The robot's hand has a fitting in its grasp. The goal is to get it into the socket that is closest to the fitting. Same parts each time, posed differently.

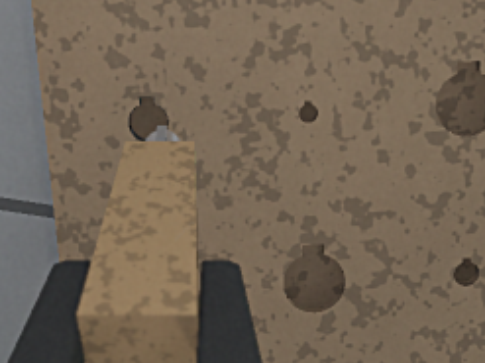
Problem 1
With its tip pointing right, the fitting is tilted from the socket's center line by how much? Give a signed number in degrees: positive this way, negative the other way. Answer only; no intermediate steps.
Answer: 2
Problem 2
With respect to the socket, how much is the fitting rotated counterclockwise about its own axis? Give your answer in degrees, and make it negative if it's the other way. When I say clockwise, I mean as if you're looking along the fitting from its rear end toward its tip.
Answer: -2
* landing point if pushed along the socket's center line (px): (167, 128)

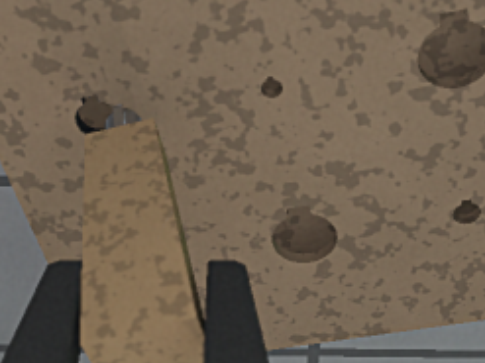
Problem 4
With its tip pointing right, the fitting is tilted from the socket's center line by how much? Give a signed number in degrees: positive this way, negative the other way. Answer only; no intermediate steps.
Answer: -11
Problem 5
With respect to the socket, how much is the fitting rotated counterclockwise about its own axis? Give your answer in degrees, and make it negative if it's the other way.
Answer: -1
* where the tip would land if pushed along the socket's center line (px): (123, 116)

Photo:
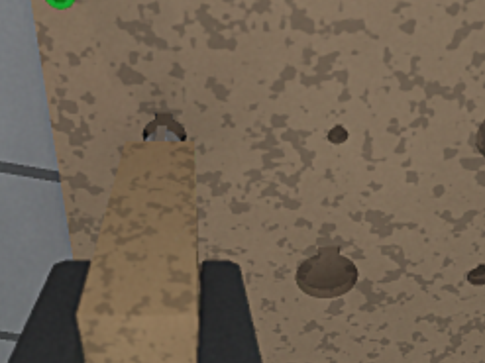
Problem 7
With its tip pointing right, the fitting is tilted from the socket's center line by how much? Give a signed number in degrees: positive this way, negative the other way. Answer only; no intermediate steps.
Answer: 0
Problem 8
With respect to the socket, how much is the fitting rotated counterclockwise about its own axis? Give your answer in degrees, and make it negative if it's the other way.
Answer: 0
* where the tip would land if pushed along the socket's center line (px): (164, 135)

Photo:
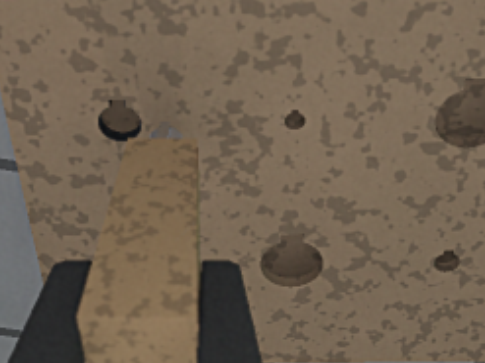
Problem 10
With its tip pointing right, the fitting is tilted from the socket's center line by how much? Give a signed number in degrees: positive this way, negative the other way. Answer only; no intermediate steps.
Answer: 0
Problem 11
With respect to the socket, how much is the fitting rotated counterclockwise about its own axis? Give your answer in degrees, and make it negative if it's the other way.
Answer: -1
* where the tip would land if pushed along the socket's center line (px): (167, 132)

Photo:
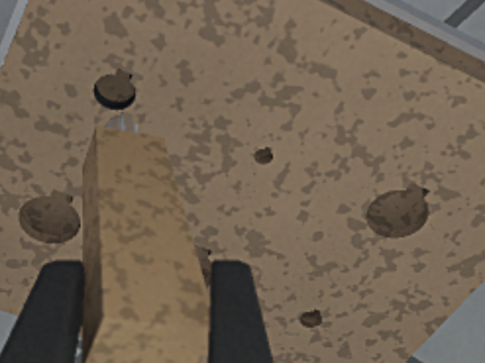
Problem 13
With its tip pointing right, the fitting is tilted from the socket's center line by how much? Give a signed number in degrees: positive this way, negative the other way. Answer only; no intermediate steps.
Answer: -11
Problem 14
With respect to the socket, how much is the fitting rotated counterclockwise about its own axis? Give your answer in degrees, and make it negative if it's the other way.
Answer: 7
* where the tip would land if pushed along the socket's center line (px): (125, 95)

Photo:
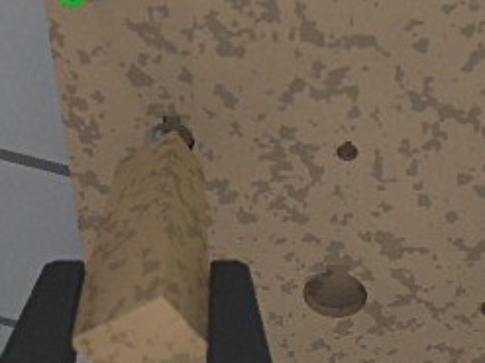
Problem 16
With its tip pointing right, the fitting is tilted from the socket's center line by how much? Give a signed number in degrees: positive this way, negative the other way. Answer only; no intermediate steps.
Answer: -7
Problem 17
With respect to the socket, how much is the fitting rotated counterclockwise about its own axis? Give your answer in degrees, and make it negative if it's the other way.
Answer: 32
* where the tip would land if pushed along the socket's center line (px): (164, 139)

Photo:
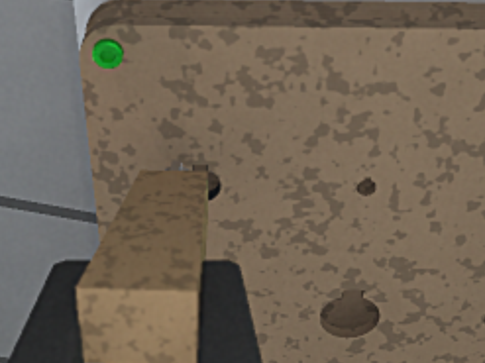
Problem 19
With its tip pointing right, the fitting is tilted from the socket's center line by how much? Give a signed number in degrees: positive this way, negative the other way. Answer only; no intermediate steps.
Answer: 4
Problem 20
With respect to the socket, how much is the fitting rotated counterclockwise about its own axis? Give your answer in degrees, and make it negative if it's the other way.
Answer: 1
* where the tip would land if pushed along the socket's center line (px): (179, 171)

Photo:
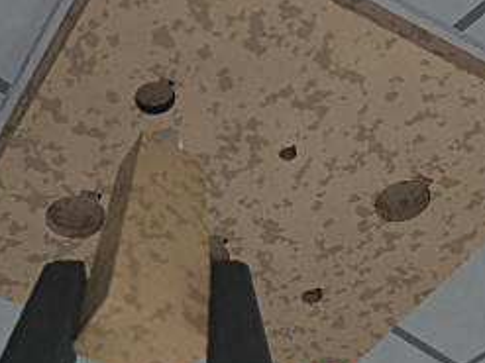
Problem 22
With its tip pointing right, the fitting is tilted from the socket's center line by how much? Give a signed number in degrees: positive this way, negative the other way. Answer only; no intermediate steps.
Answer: 7
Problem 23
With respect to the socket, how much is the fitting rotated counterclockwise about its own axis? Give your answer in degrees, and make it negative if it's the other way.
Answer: 0
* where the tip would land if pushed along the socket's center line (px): (158, 93)
